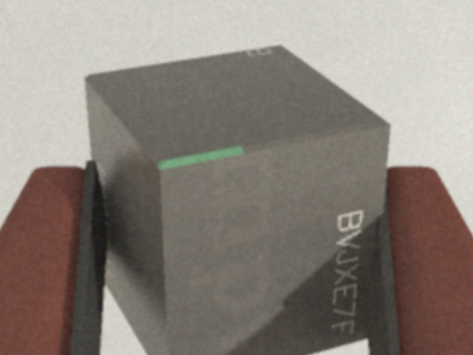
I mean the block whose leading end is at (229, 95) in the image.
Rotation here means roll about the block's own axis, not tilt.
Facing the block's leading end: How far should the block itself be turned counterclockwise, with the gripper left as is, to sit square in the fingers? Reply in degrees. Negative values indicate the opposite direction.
-24

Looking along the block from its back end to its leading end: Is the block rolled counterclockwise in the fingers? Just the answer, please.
no

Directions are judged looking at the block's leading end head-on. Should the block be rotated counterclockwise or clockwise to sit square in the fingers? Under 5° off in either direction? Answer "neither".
clockwise

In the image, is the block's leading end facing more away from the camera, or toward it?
toward
